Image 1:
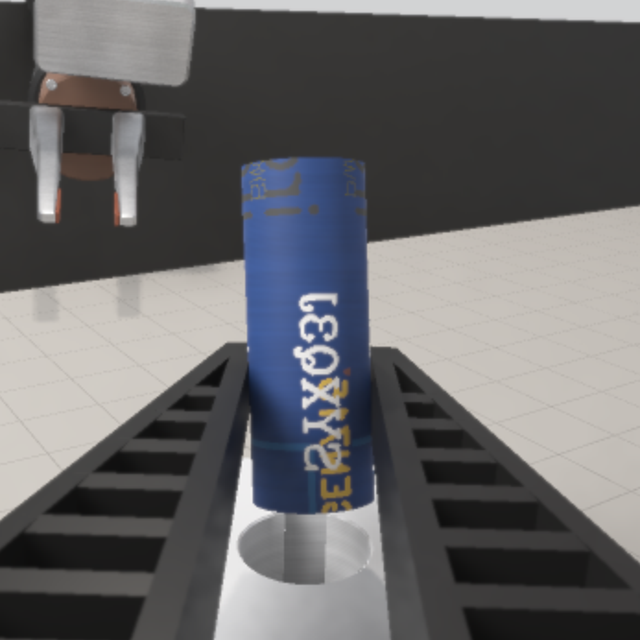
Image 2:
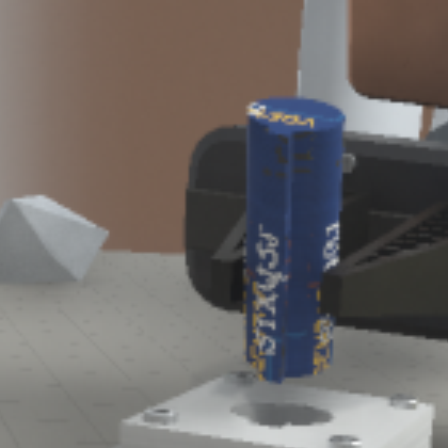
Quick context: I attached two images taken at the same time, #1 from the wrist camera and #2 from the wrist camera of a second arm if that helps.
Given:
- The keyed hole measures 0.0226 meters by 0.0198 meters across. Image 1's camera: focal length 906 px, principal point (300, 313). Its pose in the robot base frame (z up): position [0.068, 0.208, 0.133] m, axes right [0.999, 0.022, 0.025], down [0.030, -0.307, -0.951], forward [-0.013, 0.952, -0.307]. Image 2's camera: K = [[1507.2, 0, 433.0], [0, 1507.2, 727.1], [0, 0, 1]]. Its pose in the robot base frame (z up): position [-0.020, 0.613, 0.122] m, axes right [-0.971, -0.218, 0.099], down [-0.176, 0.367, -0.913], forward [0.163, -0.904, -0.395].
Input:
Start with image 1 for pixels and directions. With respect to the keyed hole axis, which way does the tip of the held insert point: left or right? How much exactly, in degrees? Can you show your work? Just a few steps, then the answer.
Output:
Tip at (313, 499)
30 mm back along its center line: (306, 288)
If it were straight, that would be at (320, 297)
The difference has a component of 13.9 px left
At about 7.32 px/mm, that's 13.9 / 7.32 = 1.9 mm
Its top leans asin(1.9 / 30) = 4° that way, so its tip points right
Final answer: Right, 4 degrees
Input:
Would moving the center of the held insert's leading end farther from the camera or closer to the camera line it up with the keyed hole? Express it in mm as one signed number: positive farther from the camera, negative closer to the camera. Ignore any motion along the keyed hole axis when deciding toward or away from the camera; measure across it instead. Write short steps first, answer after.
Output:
Image 1: tip at (313, 499), keyed hole at (305, 544)
Image 2: tip at (288, 356), keyed hole at (282, 412)
Let g be the gap along the axis, d the offset away from image 1's camera, and s the offset to the right in image 1
s ≈ 1.0 mm
In image 1 it looks 6.3 mm out along the axis: 0.85 g + 0.53 d = 6.3
In image 2 it looks 11.0 mm out along the axis: 0.98 g - 0.2 d + 0.06 s = 11.0
Solving: g = 10.2 mm, d = -4.5 mm
Final answer: 4.5
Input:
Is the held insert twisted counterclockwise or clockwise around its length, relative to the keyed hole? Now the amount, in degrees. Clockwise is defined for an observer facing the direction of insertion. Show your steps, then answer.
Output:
Across its tip, its midline runs from (253, 500) to (374, 497)
Matched to the keyed hole, that would run from (253, 500) to (374, 497)
So it's rolled about 0°
Final answer: 0 degrees
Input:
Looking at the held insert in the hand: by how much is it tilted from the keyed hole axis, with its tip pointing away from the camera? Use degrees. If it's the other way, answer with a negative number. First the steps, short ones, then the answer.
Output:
If it were straight, the held insert would be seen about 61° from end-on
It's seen about 77° from end-on
Its top leans 77 - 61 = 16° farther from the camera, so its tip points closer to the camera
Final answer: -16
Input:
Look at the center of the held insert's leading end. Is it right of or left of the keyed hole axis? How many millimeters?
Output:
Right, 1.0 mm
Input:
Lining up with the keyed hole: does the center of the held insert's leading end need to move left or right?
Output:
Left
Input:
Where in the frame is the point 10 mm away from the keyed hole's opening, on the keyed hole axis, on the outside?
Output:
(306, 485)
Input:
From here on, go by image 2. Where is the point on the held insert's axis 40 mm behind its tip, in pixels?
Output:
(295, 153)
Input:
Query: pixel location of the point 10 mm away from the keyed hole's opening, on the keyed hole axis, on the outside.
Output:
(285, 362)
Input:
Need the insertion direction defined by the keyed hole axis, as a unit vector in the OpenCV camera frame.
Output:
[-0.10, 0.91, 0.39]
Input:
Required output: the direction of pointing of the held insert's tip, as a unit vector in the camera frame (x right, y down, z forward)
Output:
[-0.09, 0.76, 0.64]
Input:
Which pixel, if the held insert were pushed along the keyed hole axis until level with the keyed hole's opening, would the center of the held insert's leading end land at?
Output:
(285, 408)
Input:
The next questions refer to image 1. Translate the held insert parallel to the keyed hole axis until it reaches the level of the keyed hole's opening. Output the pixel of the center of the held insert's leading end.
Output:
(311, 561)
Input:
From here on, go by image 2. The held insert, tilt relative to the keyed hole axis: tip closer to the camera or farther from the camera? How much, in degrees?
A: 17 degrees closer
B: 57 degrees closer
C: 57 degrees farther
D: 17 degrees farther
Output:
D
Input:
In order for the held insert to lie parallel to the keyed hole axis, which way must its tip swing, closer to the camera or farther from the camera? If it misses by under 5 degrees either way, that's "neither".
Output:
Closer
